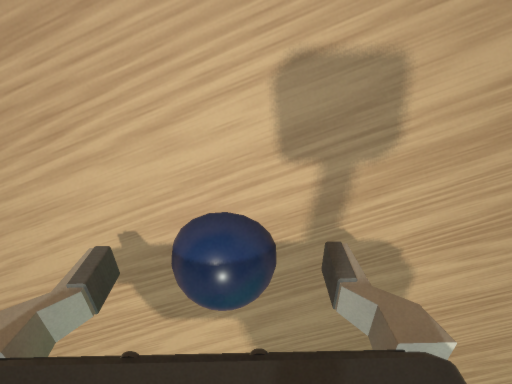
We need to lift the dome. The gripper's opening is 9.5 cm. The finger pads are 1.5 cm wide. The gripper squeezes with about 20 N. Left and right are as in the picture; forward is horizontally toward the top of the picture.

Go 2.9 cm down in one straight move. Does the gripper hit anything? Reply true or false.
true
